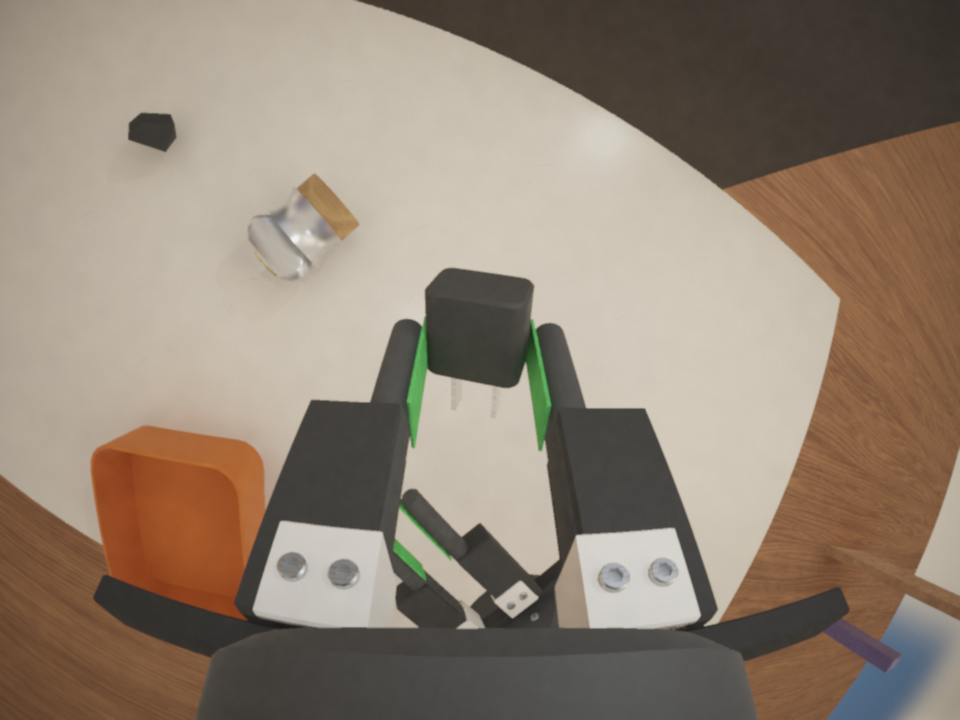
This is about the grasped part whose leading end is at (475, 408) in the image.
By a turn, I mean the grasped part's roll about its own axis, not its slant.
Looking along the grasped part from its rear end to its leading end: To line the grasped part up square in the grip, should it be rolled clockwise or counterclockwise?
counterclockwise
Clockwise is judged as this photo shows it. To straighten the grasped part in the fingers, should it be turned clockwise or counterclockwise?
counterclockwise
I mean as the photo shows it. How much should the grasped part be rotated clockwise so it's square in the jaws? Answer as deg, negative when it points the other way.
-15.4
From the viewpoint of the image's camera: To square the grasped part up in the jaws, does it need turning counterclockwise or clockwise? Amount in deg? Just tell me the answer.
counterclockwise, 15.4°
